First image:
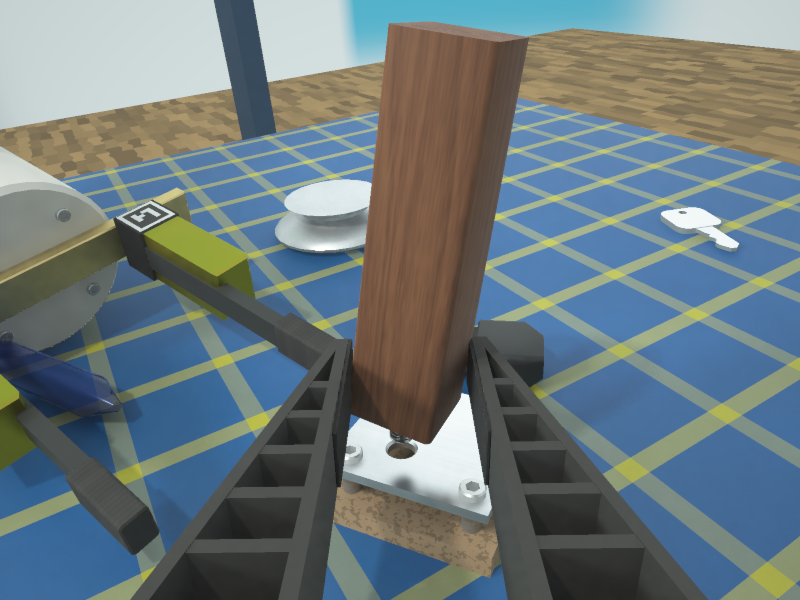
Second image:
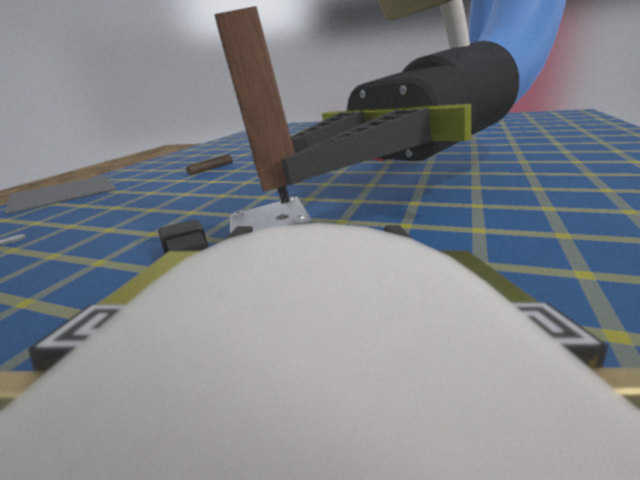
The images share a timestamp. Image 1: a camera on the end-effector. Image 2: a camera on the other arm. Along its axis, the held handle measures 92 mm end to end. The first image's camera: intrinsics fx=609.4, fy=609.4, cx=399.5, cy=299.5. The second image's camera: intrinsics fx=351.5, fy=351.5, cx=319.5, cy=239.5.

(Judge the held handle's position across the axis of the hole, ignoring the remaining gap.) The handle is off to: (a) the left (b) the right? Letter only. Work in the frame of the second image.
b
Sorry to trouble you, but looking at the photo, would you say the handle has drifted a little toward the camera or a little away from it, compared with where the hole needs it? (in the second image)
away
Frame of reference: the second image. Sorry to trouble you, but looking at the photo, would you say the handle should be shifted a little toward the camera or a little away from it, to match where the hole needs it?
toward
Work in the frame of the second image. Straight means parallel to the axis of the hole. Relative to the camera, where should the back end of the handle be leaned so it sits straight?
Toward the camera
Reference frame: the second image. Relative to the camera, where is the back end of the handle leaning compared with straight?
Away from the camera
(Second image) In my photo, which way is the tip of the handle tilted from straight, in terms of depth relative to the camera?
Toward the camera
